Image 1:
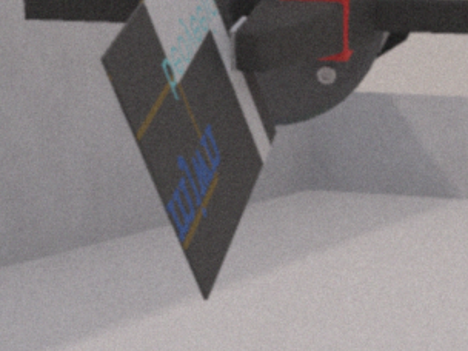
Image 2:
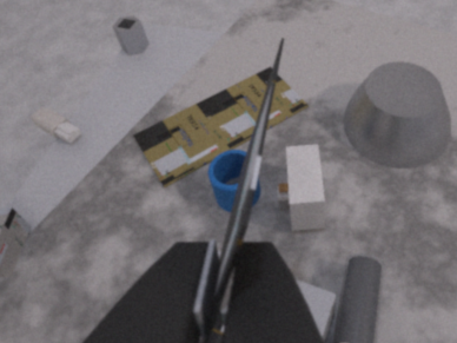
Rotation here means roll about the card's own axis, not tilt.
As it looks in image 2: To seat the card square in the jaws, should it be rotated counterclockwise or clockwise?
Counterclockwise

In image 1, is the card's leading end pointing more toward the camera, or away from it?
Toward

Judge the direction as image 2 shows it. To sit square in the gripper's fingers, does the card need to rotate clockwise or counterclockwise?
Counterclockwise

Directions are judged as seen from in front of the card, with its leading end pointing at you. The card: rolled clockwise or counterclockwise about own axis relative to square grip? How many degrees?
18° counterclockwise
